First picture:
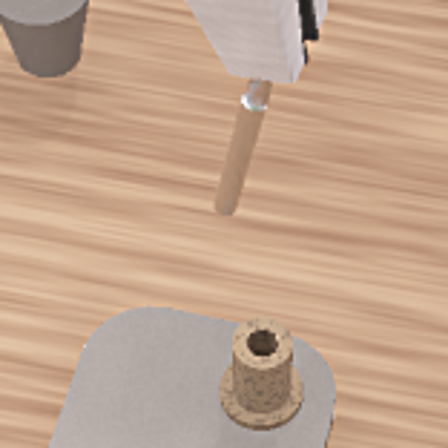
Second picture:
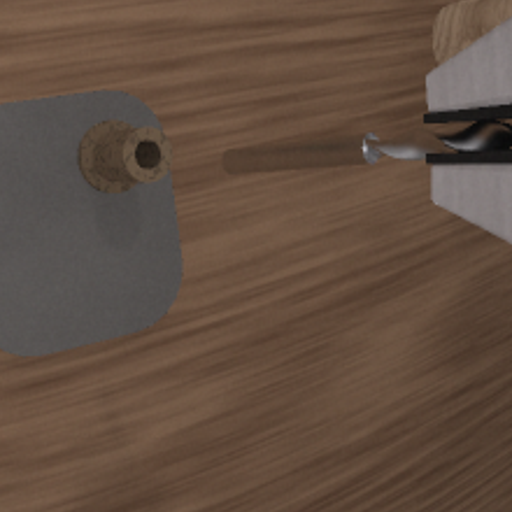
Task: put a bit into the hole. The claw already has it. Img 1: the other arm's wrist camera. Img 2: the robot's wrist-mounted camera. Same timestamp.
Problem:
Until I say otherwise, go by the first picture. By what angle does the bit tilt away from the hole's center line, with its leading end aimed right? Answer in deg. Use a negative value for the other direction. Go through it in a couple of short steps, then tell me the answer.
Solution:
Leading end at (224, 207)
20 mm back along its center line: (252, 110)
If it were straight, that would be at (223, 105)
The difference has a component of 28.6 px right
At about 8.3 px/mm, that's 28.6 / 8.3 = 3.4 mm
Its back end leans asin(3.4 / 20) = 10° that way, so its leading end points left
Answer: -10
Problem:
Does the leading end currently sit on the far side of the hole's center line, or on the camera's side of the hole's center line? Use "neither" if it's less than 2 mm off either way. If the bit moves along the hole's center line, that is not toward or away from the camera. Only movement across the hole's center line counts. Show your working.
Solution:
The first picture: leading end at (224, 207), hole at (262, 342)
The second picture: leading end at (229, 161), hole at (148, 154)
Let g be the gap along the axis, d the offset away from the first picture's camera, and s the offset to the right in the first picture
s ≈ -5.4 mm
In the first picture it looks 17.6 mm out along the axis: 0.54 g + 0.84 d + 0.02 s = 17.6
In the second picture it looks 10.0 mm out along the axis: 0.45 g - 0.3 d + 0.84 s = 10.0
Solving: g = 32.4 mm, d = 0.2 mm
Answer: neither
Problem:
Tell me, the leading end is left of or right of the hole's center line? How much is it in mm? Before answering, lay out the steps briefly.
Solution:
Leading end at (224, 207), hole at (262, 342)
Gap along the axis ≈ 32.4 mm
Pushed straight in, it lands at (226, 340)
Its miss has a component of 35.9 px left
Scale that way ≈ 6.71 px/mm
Offset = 35.9 / 6.71 = 5.4 mm
Answer: 5.4 mm left
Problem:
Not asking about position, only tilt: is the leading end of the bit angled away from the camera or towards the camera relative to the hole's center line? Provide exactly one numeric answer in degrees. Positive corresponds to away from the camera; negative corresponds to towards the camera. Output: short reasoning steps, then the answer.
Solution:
Leading end at (224, 207)
20 mm back along its center line: (252, 110)
If it were straight, that would be at (223, 105)
The difference has a component of 3.4 px towards the camera
At about 6.5 px/mm, that's 3.4 / 6.5 = 0.5 mm
Its back end leans asin(0.5 / 20) = 1° that way, so its leading end points away from the camera
Answer: 1
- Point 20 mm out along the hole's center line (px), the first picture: (264, 264)
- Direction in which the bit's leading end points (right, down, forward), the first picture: [-0.19, 0.42, 0.89]
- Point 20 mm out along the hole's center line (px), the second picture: (212, 150)
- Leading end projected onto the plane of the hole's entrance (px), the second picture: (120, 165)
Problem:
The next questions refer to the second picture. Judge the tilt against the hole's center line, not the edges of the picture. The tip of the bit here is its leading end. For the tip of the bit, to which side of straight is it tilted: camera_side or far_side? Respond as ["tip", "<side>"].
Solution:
["tip", "camera_side"]
